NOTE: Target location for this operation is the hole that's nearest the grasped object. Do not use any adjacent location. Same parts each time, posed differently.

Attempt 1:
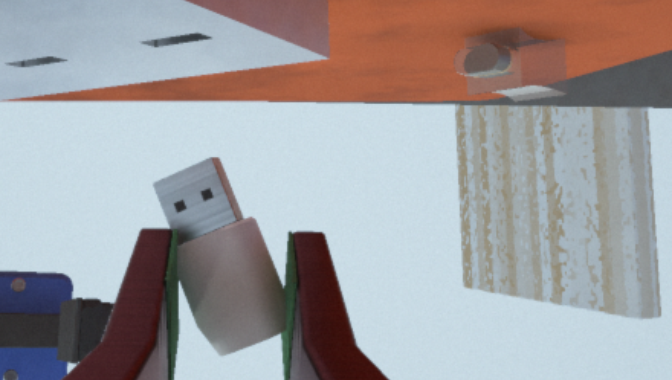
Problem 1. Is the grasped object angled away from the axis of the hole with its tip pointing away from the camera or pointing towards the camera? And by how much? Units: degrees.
away, 5.3°
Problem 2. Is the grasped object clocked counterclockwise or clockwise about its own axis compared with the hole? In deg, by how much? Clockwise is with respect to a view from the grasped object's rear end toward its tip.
clockwise, 14.3°
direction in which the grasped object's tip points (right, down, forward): [-0.38, -0.92, 0.11]

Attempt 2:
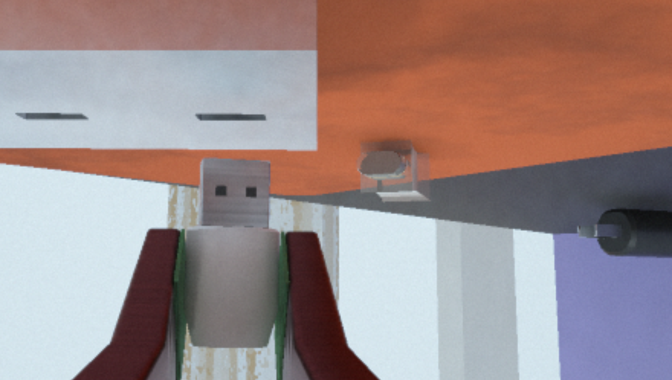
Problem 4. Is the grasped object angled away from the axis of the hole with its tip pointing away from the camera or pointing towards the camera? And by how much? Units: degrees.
towards, 0.3°
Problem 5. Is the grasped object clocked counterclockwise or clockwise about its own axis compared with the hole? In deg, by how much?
clockwise, 14.8°
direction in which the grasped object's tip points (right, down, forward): [0.02, -0.98, 0.18]

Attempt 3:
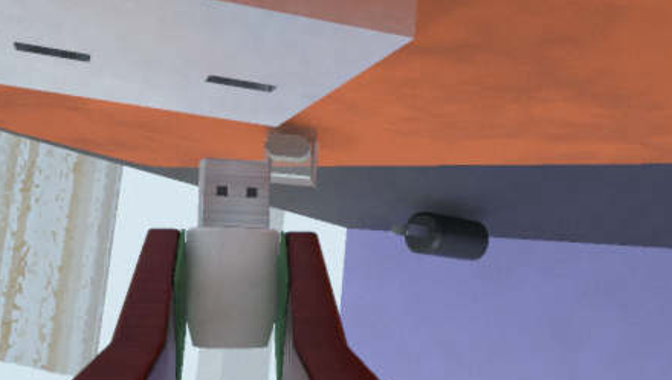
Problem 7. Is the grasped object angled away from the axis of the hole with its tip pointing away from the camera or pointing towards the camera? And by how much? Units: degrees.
towards, 0.5°
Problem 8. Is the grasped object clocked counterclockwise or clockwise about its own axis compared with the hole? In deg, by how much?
clockwise, 0.4°
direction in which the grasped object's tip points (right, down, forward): [0.02, -0.99, 0.16]

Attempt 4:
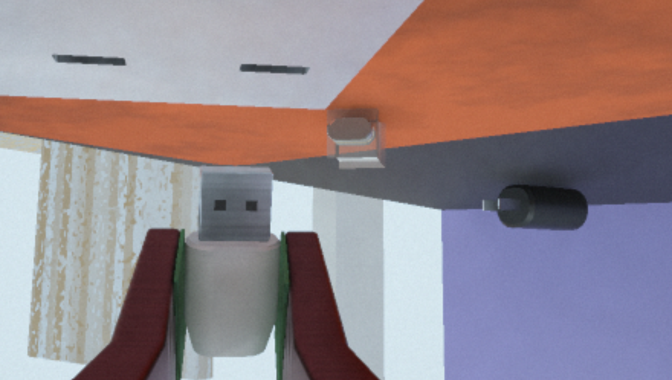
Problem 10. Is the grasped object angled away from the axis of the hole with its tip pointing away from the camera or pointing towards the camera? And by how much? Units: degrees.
towards, 20.3°
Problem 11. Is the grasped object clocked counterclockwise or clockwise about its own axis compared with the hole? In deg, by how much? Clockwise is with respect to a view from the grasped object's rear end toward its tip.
clockwise, 1.7°
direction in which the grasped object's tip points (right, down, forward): [0.05, -0.98, -0.19]
